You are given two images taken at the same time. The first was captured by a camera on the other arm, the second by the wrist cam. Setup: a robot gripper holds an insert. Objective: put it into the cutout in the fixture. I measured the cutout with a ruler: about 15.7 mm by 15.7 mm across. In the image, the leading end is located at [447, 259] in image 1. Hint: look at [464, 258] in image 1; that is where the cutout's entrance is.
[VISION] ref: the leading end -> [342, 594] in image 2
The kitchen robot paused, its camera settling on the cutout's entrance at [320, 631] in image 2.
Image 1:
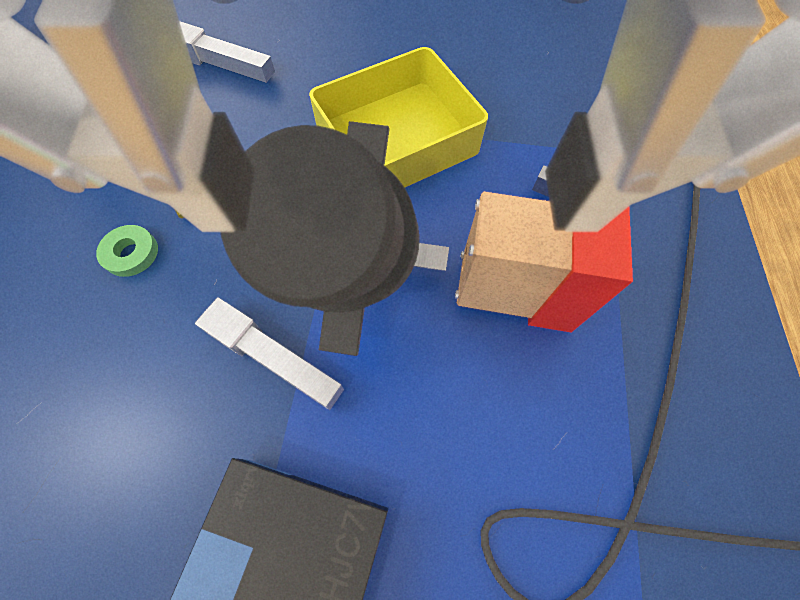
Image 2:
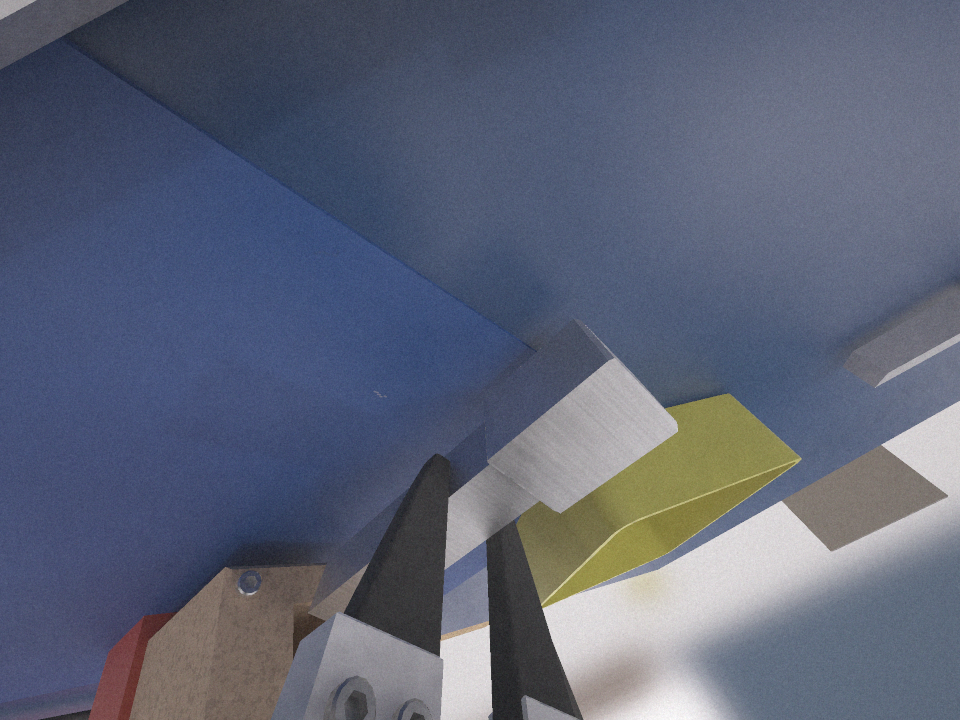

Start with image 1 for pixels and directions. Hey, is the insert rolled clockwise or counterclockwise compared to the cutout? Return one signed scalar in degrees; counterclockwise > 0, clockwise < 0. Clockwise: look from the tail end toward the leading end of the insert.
-27

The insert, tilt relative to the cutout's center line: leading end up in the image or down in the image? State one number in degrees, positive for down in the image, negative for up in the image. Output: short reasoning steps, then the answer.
Leading end at [447, 259]
10 mm back along its center line: [432, 257]
If it were straight, that would be at [432, 256]
The difference has a component of 0.3 px down in the image
At about 1.48 px/mm, that's 0.3 / 1.48 = 0.2 mm
Its tail end leans asin(0.2 / 10) = 1° that way, so its leading end points up in the image
=> -1

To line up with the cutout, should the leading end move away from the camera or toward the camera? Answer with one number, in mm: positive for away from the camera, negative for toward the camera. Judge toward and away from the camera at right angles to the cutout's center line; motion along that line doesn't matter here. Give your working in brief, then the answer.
Image 1: leading end at [447, 259], cutout at [464, 258]
Image 2: leading end at [342, 594], cutout at [320, 631]
Let g be the gap along the axis, d the offset away from image 1's camera, and s the offset downward in image 1
s ≈ 2.5 mm
In image 1 it looks 11.7 mm out along the axis: 1.0 g + 0.07 d = 11.7
In image 2 it looks 8.0 mm out along the axis: 0.56 g + 0.66 d - 0.5 s = 8.0
Solving: g = 11.4 mm, d = 4.3 mm
=> -4.3

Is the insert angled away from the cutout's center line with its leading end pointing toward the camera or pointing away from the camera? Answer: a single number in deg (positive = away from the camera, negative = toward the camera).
0

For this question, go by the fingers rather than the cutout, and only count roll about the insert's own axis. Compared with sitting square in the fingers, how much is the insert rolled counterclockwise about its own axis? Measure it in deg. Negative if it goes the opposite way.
0
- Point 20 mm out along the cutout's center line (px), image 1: [435, 253]
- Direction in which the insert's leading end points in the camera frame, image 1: [0.99, 0.15, -0.07]
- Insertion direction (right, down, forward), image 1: [0.98, 0.17, -0.06]
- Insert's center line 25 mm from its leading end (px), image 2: [395, 551]
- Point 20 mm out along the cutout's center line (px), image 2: [362, 600]
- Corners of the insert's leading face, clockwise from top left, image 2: [328, 557], [370, 578], [356, 634], [307, 613]
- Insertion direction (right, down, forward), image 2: [-0.71, 0.65, 0.29]
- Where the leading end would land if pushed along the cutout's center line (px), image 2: [319, 611]
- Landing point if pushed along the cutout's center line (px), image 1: [463, 262]

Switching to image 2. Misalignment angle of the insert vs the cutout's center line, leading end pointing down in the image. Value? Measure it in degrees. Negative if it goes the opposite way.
1

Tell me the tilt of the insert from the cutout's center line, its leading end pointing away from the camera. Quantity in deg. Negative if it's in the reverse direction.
1
